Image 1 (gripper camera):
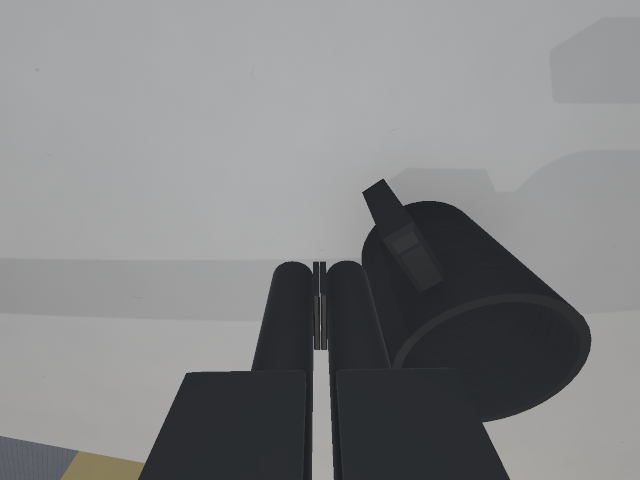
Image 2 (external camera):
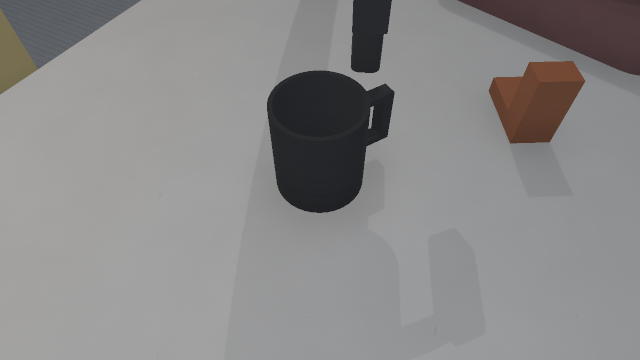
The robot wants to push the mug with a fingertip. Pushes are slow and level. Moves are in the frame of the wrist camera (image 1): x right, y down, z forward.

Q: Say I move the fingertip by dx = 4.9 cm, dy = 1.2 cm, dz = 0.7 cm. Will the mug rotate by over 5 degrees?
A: Yes

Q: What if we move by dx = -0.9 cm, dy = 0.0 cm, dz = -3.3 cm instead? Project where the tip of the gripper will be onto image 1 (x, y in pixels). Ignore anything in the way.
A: (282, 312)
